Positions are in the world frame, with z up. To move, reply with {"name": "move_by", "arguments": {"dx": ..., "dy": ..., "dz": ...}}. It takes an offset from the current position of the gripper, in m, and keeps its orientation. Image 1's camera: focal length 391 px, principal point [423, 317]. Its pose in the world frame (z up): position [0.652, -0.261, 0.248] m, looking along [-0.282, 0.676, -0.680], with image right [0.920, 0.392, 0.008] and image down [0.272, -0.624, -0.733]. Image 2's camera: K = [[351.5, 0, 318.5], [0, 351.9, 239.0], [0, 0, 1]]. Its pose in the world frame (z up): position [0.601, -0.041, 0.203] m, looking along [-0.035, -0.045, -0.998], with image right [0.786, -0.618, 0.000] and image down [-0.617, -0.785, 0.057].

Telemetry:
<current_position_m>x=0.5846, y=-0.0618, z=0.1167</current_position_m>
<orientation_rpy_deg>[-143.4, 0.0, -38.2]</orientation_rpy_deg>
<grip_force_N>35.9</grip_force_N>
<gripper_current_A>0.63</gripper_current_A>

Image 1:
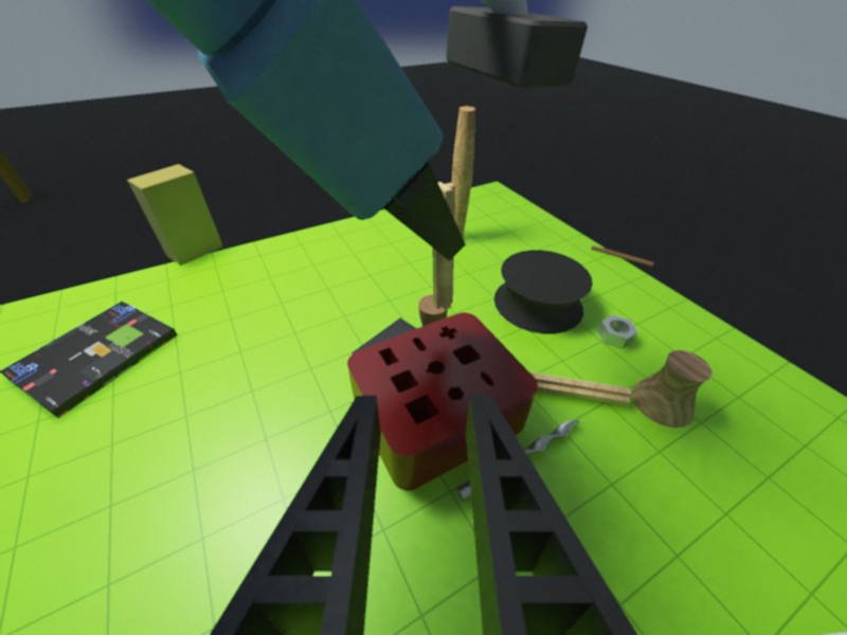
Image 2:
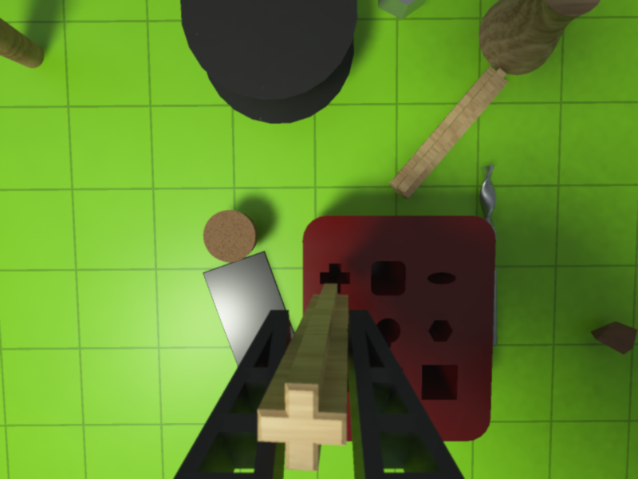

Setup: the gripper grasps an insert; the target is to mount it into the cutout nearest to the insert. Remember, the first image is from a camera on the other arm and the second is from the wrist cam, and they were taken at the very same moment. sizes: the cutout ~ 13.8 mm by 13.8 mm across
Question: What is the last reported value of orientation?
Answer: [-143.4, 0.0, -38.2]
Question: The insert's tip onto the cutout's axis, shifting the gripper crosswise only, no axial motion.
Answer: {"name": "move_by", "arguments": {"dx": 0.0047, "dy": 0.0014, "dz": 0.0000}}
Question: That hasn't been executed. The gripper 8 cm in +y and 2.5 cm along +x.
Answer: {"name": "move_by", "arguments": {"dx": 0.0250, "dy": 0.0800, "dz": 0.0000}}
